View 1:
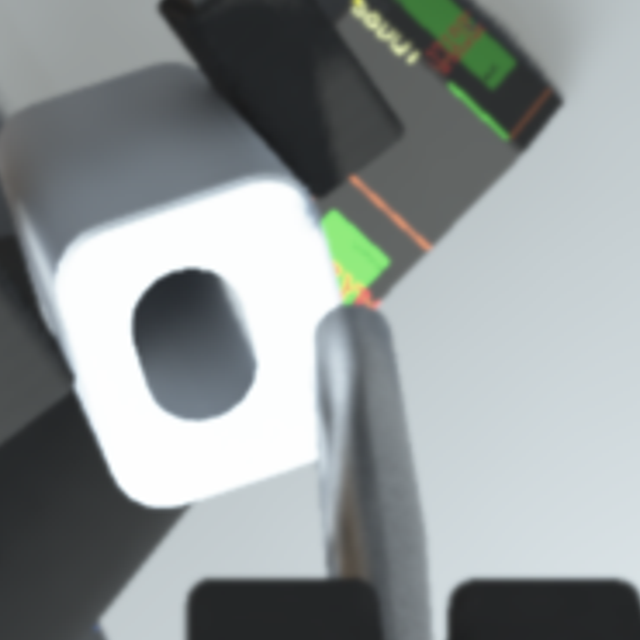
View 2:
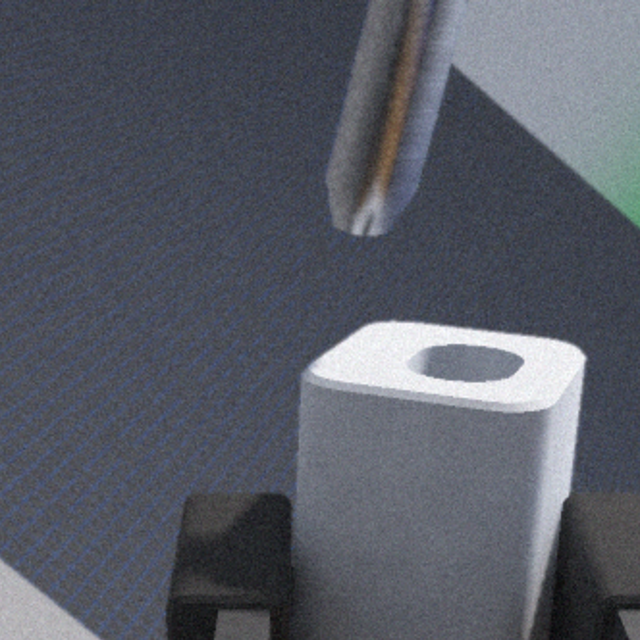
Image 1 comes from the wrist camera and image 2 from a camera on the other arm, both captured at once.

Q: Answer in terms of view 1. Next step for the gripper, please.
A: Swing the held handle's back end 11 degrees to the right and 3 degrees toward the top of the picture, pivoting on its leading end. Twist it 15 degrees anticlockwise, as seen from its back end. Move the held handle 9.8 mm to the left and 3.2 mm toward the bottom of the picture. Then slide it straight in.

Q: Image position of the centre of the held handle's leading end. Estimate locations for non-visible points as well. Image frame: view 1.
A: (348, 343)

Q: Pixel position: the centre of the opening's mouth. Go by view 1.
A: (194, 345)

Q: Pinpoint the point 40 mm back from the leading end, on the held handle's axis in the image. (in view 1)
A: (379, 584)

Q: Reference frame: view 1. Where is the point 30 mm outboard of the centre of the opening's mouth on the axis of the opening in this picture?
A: (278, 484)

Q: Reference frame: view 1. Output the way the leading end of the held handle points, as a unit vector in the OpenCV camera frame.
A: [0.01, -0.45, 0.89]

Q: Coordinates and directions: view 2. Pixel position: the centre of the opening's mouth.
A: (465, 362)

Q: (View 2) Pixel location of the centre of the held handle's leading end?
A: (359, 228)

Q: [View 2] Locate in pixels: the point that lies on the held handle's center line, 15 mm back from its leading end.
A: (404, 53)

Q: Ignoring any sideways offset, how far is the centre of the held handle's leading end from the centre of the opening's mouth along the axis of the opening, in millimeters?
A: 10.9 mm

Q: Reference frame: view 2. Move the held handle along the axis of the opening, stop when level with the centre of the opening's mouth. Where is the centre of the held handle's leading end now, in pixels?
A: (353, 349)

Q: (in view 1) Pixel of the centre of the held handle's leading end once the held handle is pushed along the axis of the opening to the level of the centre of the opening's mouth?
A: (314, 300)

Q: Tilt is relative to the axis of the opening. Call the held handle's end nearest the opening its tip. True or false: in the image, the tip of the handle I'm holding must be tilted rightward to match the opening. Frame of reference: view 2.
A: True

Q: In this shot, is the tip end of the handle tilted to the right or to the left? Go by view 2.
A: It's tilted to the left.
